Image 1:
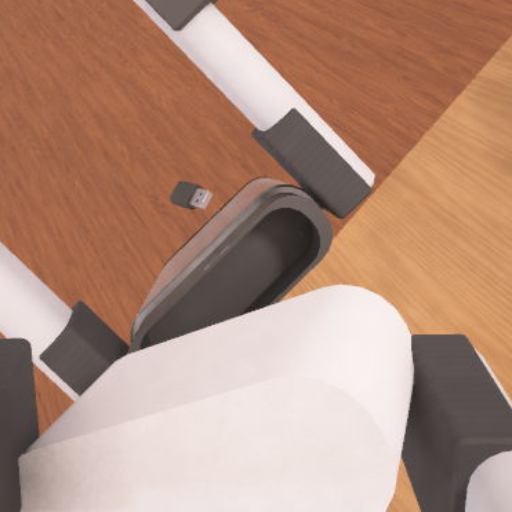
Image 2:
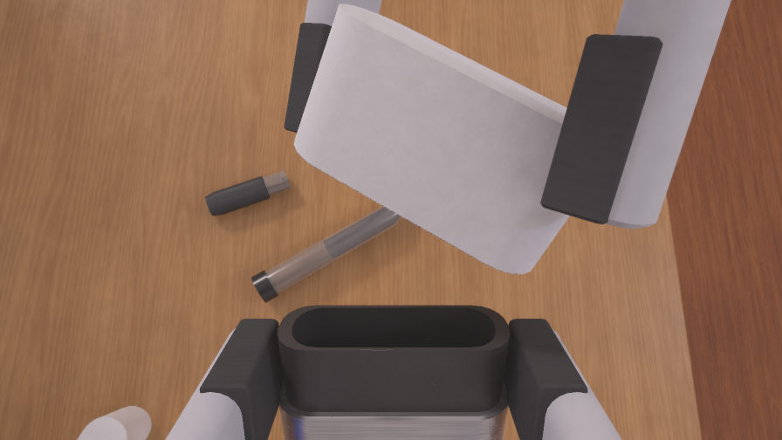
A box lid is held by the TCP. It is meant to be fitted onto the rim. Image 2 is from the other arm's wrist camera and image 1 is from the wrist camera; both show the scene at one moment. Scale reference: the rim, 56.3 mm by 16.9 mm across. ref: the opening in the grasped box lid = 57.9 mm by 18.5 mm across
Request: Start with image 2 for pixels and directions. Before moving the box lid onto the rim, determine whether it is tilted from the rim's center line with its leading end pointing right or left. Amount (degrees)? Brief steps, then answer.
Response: Leading end at (413, 197)
30 mm back along its center line: (472, 77)
If it were straight, that would be at (415, 63)
The difference has a component of 57.0 px right
At about 4.9 px/mm, that's 57.0 / 4.9 = 11.6 mm
Its tail end leans asin(11.6 / 30) = 23° that way, so its leading end points left
Final answer: left, 23°

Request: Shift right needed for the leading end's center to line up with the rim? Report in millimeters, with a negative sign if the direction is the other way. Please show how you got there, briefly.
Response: Leading end at (413, 197), rim at (393, 326)
Gap along the axis ≈ 30.6 mm
Pushed straight on, it lands at (410, 305)
Its miss has a component of 17.0 px right
Scale that way ≈ 3.95 px/mm
Offset = 17.0 / 3.95 = 4.3 mm
Final answer: -4.3

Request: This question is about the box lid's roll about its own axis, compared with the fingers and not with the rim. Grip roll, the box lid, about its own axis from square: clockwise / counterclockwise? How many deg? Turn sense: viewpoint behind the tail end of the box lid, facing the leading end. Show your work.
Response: Across its leading end, its midline runs from (302, 135) to (532, 264)
Square in the fingers, that would run from (338, 131) to (513, 287)
So it's rolled about 27° counterclockwise
Final answer: counterclockwise, 27°

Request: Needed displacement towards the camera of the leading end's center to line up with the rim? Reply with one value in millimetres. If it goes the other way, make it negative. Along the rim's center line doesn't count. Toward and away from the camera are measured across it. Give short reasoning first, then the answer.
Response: Leading end at (413, 197), rim at (393, 326)
Gap along the axis ≈ 30.6 mm
Pushed straight on, it lands at (410, 305)
Its miss has a component of 21.0 px farther from the camera
Scale that way ≈ 2.48 px/mm
Offset = 21.0 / 2.48 = 8.5 mm
Final answer: 8.5

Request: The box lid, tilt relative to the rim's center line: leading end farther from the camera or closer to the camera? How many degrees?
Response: farther, 4°

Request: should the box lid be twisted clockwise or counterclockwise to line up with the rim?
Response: counterclockwise

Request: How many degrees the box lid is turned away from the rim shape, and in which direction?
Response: 20° clockwise
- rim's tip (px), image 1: (230, 296)
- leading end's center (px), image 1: (246, 378)
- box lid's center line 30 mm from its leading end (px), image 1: (182, 482)
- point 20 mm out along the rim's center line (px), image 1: (231, 315)
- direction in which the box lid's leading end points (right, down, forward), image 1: [0.33, -0.20, 0.92]
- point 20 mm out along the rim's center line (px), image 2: (393, 255)
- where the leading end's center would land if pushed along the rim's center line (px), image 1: (241, 337)
